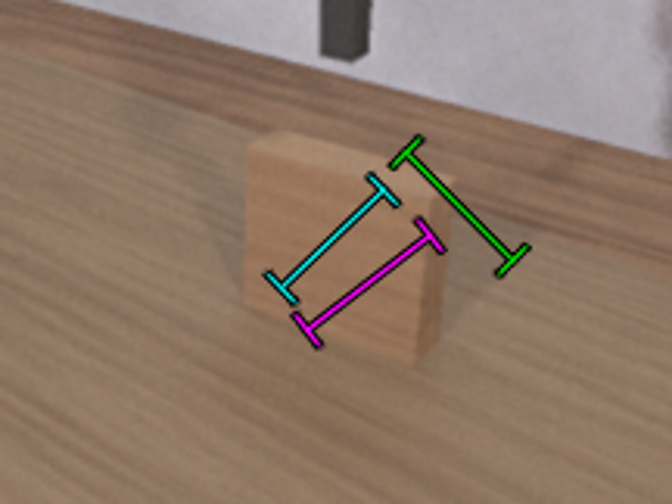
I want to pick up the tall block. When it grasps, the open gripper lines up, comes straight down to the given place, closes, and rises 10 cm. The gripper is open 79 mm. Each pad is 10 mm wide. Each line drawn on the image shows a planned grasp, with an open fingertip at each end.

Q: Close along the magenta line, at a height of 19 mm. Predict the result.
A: It's held firmly, and lifts cleanly.
